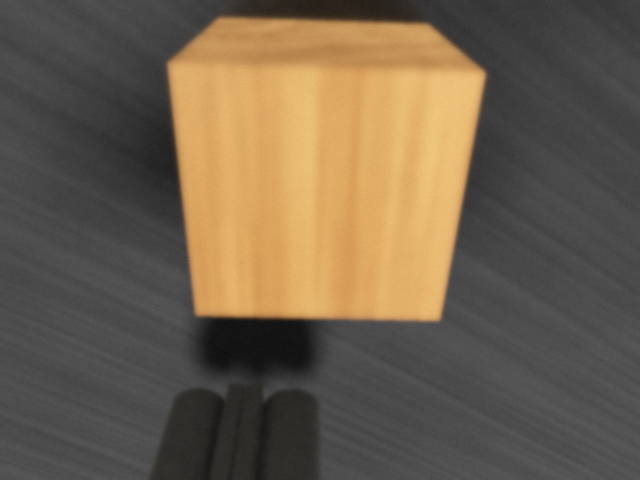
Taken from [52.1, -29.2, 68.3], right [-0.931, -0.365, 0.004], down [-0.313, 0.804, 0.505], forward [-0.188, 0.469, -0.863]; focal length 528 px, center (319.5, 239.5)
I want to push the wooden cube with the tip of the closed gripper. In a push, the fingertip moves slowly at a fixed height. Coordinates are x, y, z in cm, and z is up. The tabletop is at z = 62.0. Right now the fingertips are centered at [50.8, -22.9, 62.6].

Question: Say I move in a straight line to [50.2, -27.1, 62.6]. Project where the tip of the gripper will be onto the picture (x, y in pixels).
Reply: [403, 194]

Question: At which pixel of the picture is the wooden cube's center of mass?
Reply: [321, 158]

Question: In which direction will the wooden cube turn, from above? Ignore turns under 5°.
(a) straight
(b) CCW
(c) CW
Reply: b

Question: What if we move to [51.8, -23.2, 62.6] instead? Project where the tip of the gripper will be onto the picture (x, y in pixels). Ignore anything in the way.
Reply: [193, 383]

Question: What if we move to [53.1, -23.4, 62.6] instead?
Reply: [104, 350]

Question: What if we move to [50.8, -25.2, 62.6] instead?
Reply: [299, 301]
